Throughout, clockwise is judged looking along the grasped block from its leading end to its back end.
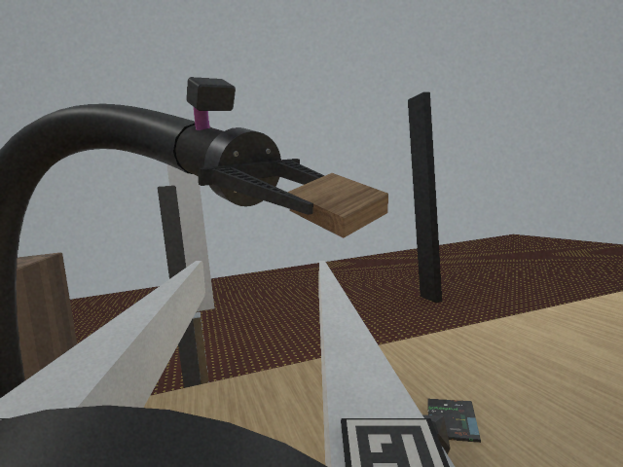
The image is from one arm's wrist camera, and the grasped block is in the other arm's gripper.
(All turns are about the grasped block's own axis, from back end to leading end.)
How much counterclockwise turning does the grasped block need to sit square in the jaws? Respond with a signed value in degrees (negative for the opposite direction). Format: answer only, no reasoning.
-13
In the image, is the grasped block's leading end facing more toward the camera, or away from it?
toward
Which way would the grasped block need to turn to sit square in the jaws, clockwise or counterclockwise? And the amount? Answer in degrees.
13° clockwise
